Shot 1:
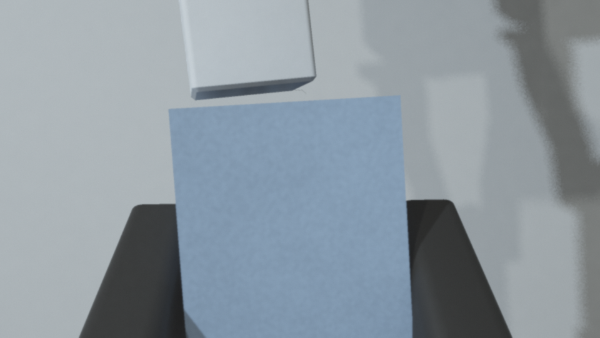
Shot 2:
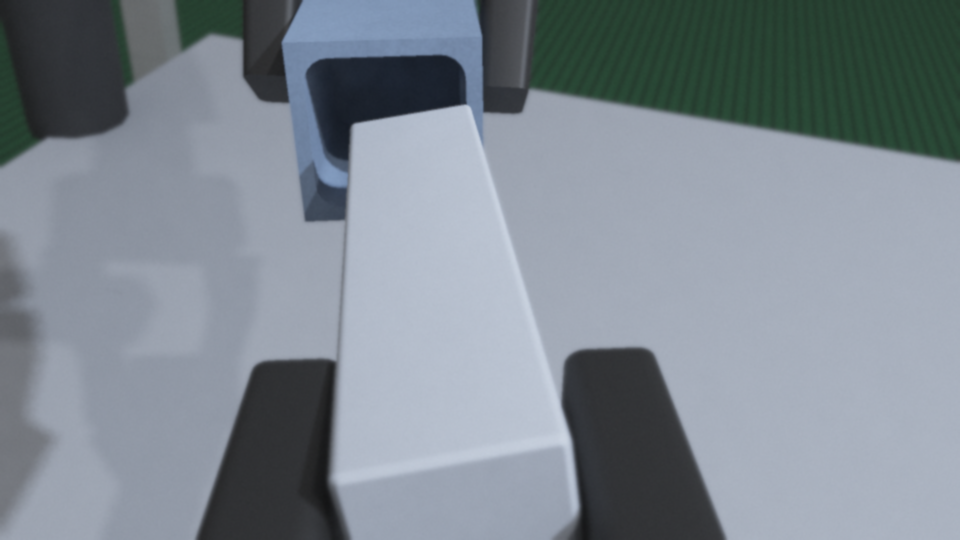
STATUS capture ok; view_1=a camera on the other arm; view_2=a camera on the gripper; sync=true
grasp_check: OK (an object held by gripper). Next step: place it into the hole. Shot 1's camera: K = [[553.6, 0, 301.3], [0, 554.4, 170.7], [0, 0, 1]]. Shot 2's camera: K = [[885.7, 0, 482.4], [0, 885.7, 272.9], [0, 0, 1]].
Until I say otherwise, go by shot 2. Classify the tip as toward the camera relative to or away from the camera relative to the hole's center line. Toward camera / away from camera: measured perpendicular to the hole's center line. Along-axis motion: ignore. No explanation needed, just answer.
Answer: away

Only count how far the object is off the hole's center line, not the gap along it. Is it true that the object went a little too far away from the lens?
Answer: Yes

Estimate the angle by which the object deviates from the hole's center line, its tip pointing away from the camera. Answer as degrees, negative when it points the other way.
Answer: 1

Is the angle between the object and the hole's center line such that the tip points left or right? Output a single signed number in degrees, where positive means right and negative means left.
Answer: -3

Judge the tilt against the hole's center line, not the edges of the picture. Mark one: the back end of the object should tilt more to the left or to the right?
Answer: left

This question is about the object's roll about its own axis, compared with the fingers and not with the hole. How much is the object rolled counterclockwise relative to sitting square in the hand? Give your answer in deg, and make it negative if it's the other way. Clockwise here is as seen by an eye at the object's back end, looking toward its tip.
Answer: 7

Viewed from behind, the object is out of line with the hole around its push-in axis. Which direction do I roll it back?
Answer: Clockwise

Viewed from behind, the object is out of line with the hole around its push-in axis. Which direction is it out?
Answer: Counterclockwise
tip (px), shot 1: (249, 91)
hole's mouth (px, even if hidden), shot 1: (281, 108)
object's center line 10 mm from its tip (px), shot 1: (242, 32)
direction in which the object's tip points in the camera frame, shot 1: [0.11, 0.99, 0.08]
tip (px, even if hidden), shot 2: (420, 169)
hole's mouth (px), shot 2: (389, 133)
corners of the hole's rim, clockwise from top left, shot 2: (300, 58), (465, 53), (469, 202), (318, 207)
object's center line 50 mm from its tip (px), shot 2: (440, 330)
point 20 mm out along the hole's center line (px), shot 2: (384, 182)
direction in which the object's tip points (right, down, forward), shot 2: [-0.11, -0.48, 0.87]
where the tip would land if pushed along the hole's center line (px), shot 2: (420, 160)
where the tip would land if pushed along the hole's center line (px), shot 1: (251, 111)

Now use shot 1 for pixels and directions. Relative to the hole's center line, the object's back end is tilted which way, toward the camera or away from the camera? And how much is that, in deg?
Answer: toward, 1°
